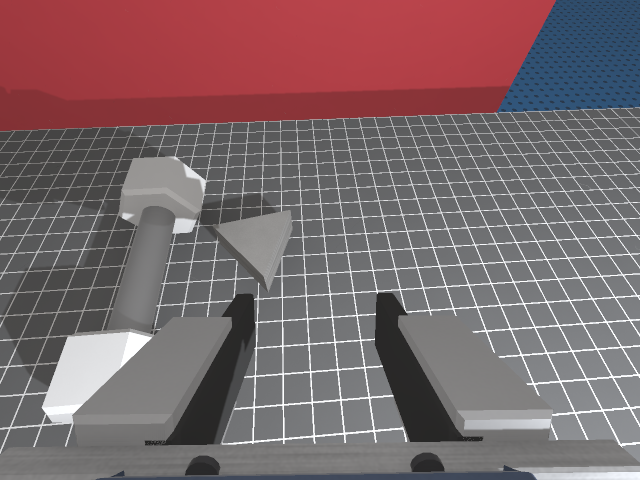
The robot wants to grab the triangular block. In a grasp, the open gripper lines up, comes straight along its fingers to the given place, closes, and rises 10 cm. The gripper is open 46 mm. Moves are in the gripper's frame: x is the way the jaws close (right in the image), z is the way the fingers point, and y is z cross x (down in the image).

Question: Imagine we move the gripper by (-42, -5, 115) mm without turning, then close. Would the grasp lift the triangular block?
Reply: No

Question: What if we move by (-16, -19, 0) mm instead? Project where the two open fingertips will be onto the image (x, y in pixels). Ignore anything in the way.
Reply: (209, 273) and (333, 272)

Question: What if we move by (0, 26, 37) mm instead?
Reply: (270, 334) and (359, 333)

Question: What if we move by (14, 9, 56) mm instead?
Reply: (300, 291) and (381, 291)

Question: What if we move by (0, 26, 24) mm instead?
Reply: (266, 348) and (363, 347)
